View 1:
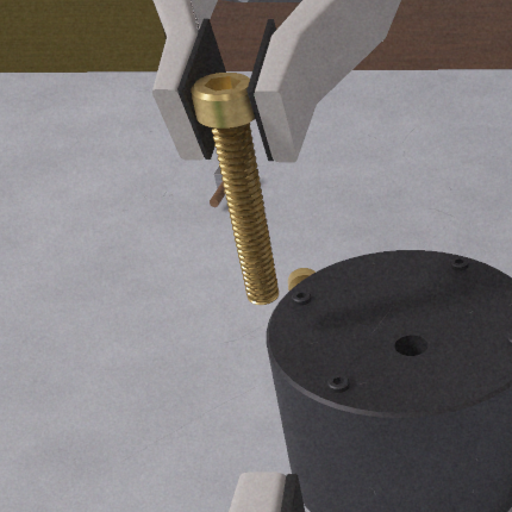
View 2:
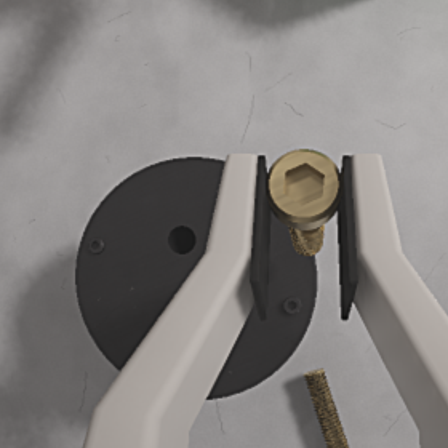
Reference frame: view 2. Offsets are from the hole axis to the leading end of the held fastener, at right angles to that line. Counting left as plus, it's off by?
-45 mm
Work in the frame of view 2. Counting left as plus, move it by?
45 mm
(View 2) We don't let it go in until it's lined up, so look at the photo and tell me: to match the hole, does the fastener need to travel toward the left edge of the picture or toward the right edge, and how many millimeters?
Toward the left edge, 45 mm
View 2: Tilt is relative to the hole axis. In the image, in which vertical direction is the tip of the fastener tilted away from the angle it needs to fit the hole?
Down
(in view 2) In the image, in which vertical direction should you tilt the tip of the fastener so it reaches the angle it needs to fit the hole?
Up
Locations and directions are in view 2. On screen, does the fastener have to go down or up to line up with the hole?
Up
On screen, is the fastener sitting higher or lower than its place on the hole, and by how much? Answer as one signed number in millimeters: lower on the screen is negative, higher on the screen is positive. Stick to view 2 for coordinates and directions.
-1 mm
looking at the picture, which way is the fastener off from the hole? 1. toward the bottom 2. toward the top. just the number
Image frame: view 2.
1
